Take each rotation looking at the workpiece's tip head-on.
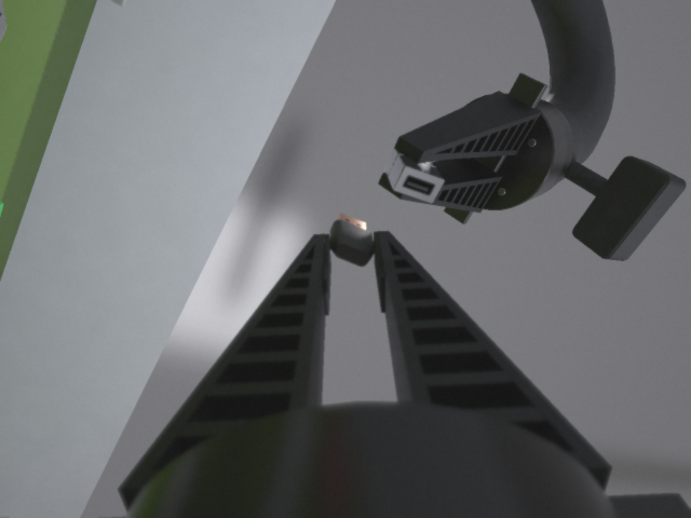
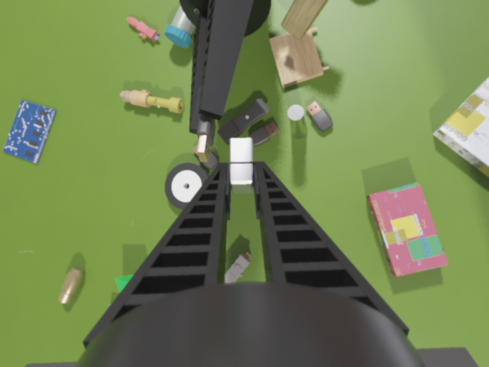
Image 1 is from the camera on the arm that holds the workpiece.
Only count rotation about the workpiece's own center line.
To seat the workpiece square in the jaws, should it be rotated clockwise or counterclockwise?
clockwise
